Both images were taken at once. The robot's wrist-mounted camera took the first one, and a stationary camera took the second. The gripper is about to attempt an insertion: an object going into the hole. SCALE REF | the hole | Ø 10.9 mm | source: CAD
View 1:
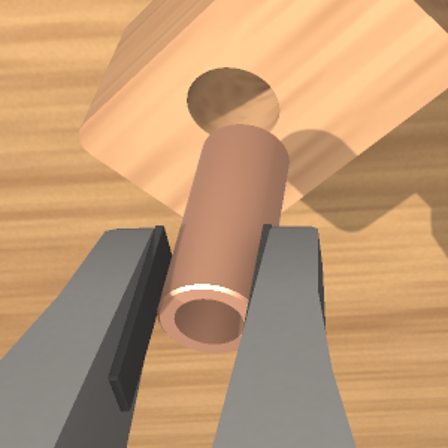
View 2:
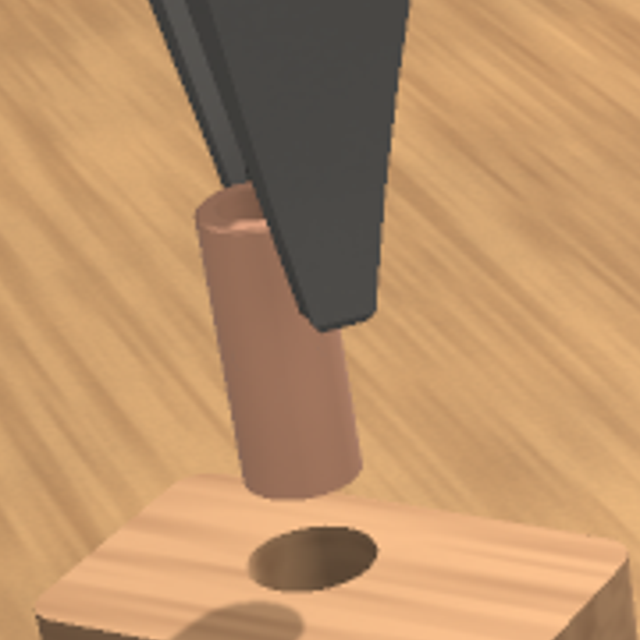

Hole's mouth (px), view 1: (233, 106)
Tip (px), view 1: (245, 158)
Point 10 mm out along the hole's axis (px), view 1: (219, 159)
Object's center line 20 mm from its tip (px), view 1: (216, 291)
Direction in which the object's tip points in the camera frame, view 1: [0.00, -0.68, 0.74]
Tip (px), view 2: (303, 471)
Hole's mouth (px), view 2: (312, 558)
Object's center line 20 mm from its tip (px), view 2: (263, 248)
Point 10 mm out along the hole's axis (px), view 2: (294, 453)
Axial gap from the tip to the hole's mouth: 9.7 mm
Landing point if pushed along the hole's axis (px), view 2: (319, 574)
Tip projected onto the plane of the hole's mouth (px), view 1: (257, 107)
